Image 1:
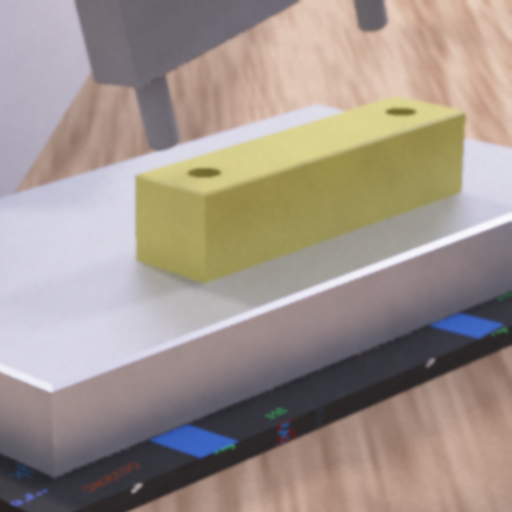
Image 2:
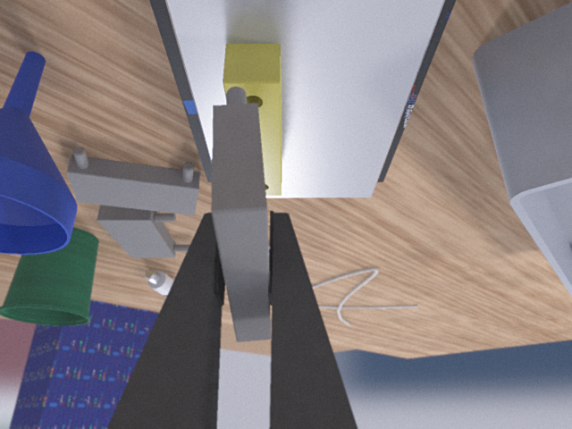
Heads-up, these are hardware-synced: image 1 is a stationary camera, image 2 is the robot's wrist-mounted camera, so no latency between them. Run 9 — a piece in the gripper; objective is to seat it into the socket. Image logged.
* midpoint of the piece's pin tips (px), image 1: [273, 85]
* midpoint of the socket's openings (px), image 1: [306, 141]
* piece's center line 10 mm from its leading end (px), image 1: [260, 24]
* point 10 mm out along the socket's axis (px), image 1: [307, 80]
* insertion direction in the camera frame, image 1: [0.04, 0.92, 0.39]
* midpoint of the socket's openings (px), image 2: [258, 151]
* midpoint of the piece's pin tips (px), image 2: [242, 161]
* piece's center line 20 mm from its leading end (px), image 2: [244, 215]
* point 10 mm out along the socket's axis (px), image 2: [257, 176]
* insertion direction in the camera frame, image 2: [0.00, -0.90, 0.45]
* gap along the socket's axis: 0.0123 m
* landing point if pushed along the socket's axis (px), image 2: [244, 128]
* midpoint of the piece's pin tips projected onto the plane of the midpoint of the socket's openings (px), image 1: [272, 161]
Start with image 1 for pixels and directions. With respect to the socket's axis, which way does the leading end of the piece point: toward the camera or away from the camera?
away
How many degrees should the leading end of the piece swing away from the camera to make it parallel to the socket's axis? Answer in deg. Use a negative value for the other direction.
-5
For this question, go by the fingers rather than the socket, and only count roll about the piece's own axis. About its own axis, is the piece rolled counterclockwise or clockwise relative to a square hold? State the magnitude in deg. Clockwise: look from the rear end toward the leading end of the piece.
1° clockwise
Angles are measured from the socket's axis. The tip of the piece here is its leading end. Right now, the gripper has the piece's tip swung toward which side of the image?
Right
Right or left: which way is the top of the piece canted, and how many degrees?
Left, 12 degrees
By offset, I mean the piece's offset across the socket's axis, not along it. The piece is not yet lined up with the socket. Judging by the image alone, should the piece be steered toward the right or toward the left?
Toward the right
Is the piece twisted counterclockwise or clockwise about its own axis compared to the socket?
clockwise
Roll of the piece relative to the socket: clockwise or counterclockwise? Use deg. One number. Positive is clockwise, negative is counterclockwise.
+2
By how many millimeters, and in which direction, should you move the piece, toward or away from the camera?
11.4 mm away from the camera
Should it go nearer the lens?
No
